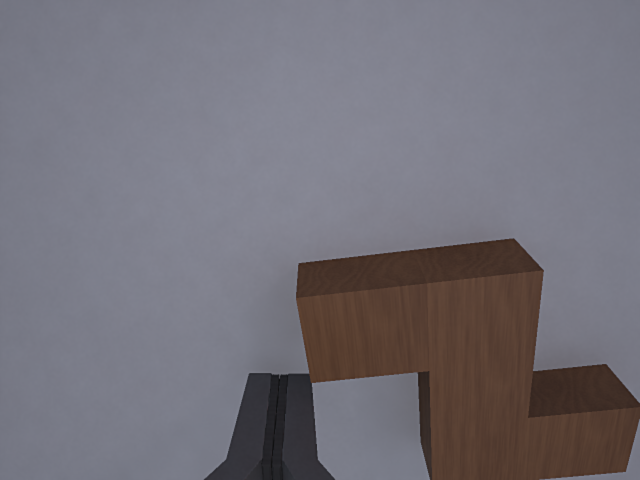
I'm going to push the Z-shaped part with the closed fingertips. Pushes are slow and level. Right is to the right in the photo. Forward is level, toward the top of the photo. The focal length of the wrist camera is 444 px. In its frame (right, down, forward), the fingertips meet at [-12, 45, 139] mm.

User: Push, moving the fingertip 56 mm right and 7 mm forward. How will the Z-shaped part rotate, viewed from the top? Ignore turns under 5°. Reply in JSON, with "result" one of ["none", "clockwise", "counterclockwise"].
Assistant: {"result": "none"}

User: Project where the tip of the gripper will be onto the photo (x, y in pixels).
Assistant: [462, 366]

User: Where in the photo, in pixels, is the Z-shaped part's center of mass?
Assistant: [470, 372]

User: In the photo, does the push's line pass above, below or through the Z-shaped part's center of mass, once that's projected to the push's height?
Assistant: Through it

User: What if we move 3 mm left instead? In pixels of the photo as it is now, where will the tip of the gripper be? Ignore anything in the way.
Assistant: [269, 384]

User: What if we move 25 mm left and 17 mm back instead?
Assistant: [207, 423]

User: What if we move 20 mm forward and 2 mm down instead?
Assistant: [278, 330]
